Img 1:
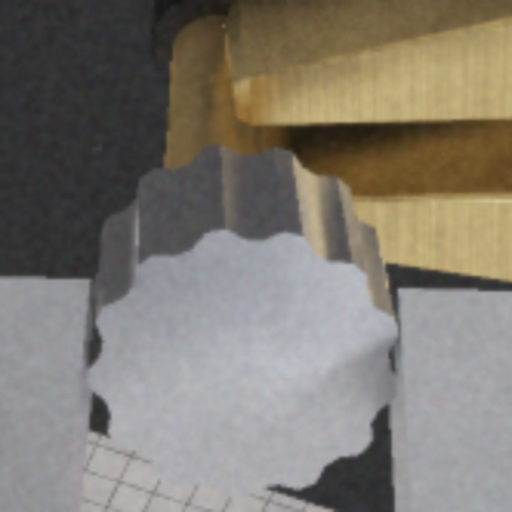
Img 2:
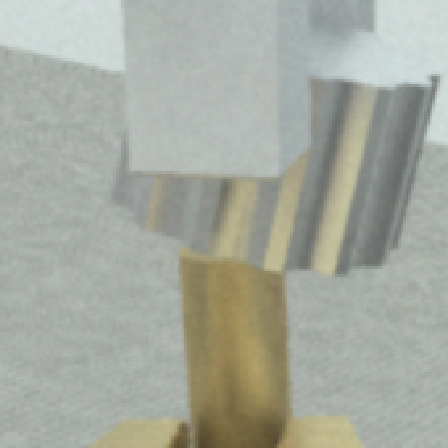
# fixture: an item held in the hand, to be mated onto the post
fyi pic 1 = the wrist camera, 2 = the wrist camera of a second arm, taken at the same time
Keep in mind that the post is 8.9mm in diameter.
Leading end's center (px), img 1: (238, 276)
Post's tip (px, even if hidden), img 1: (210, 272)
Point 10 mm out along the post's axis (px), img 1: (207, 356)
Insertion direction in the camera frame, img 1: [0.01, -0.73, 0.69]
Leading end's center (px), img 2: (256, 217)
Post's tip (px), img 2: (231, 248)
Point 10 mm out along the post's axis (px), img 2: (224, 132)
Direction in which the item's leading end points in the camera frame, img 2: [-0.25, 0.90, 0.34]
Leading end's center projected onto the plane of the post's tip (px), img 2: (258, 256)
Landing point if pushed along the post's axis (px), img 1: (239, 248)

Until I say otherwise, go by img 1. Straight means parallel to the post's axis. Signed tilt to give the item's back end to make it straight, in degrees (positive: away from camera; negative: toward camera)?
+15°

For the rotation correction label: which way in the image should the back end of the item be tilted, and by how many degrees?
Left, 2°

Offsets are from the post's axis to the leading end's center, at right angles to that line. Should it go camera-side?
No.

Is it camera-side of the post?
Yes.

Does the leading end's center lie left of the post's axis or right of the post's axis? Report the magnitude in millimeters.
Right, 2 mm

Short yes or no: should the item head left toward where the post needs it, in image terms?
Yes

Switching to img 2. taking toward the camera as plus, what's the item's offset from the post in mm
+3 mm

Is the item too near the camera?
Yes

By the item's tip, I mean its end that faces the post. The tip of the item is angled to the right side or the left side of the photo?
It is angled to the left side.

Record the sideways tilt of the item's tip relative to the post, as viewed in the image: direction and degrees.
Left, 14°
